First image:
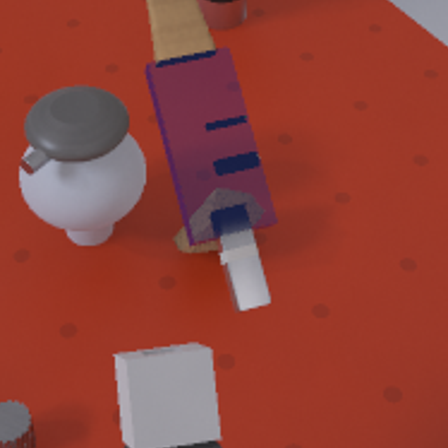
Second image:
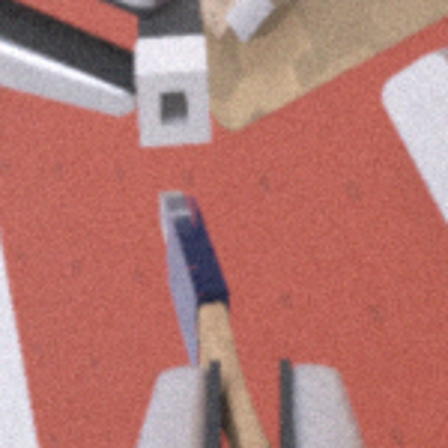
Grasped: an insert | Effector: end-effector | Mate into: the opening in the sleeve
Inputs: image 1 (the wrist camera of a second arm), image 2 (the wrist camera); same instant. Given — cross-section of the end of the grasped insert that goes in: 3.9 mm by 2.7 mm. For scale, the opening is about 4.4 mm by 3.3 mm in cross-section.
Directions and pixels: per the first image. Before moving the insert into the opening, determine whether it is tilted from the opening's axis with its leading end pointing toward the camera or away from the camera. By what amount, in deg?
toward, 6 degrees
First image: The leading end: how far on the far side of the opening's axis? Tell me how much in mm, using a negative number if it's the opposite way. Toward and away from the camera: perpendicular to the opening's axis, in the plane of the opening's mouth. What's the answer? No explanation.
1.5
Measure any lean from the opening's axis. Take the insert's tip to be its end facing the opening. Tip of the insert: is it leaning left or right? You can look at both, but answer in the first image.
Right.
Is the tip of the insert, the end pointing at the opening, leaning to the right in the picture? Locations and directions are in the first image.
Yes
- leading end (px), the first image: [253, 307]
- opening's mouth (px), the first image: [161, 351]
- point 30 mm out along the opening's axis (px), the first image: [133, 82]
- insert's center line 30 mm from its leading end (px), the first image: [186, 58]
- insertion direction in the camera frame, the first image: [0.11, 0.99, -0.12]
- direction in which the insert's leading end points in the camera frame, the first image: [0.26, 0.94, -0.21]
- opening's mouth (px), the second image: [173, 108]
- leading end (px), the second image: [171, 206]
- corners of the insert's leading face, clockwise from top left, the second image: [159, 191], [182, 189], [183, 220], [160, 223]
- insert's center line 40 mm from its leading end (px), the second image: [232, 401]
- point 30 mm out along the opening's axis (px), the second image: [178, 259]
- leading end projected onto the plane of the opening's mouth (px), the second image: [171, 190]
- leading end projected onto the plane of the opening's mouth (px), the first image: [256, 338]
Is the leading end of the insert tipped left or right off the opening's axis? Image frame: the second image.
left
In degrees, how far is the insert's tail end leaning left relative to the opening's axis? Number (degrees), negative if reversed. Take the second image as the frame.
-7
